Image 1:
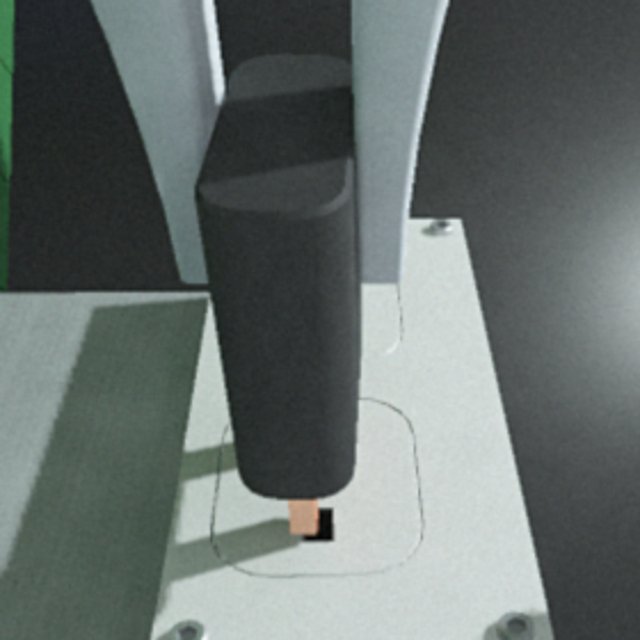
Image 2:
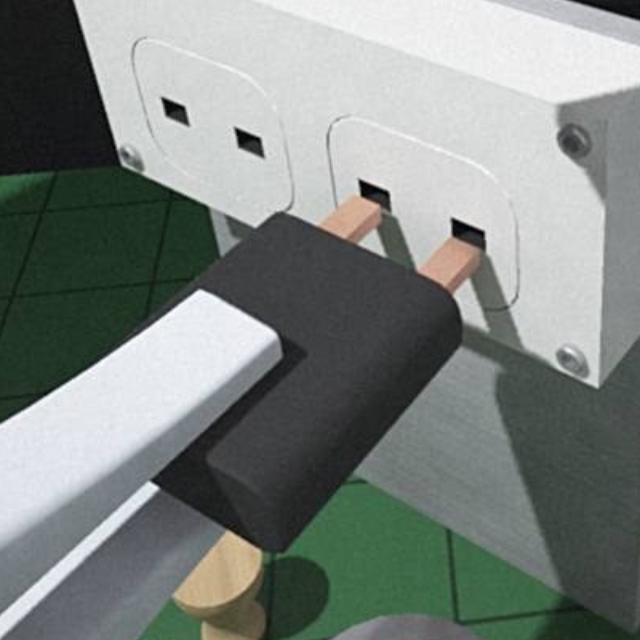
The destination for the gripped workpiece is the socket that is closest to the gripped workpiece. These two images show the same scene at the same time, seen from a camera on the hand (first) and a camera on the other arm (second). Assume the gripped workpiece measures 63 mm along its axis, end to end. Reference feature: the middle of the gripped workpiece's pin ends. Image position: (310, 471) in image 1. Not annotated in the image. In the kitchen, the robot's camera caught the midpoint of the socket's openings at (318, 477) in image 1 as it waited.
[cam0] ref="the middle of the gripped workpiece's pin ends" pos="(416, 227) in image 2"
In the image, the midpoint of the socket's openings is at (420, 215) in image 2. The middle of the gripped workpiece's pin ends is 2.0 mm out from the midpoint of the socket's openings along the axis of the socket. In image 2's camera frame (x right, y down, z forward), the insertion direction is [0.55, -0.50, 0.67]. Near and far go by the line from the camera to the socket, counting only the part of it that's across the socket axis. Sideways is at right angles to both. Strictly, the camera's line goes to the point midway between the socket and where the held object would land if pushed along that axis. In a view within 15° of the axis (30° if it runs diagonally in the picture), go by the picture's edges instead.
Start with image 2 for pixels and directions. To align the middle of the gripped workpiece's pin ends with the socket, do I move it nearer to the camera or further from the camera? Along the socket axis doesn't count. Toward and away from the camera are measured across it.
Nearer

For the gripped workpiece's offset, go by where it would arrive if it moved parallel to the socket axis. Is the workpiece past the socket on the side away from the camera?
Yes

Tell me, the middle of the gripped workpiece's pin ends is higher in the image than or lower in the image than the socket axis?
Lower

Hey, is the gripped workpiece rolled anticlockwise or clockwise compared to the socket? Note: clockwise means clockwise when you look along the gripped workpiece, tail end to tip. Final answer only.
Clockwise

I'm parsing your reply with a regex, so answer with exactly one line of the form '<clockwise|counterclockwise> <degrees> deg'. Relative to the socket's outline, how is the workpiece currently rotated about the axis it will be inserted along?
clockwise 3.6 deg

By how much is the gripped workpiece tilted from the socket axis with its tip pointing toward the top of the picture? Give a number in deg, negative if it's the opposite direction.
2.6

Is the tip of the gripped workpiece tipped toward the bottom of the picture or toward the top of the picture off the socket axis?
Up
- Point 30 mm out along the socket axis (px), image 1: (312, 338)
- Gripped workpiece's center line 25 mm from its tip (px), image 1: (302, 360)
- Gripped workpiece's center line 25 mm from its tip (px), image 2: (332, 310)
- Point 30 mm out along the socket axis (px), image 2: (312, 310)
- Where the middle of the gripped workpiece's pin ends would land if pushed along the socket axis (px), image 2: (423, 221)
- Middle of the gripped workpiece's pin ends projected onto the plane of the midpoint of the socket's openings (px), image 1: (310, 480)

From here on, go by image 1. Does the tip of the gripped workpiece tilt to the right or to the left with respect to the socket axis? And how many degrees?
0.9 degrees right
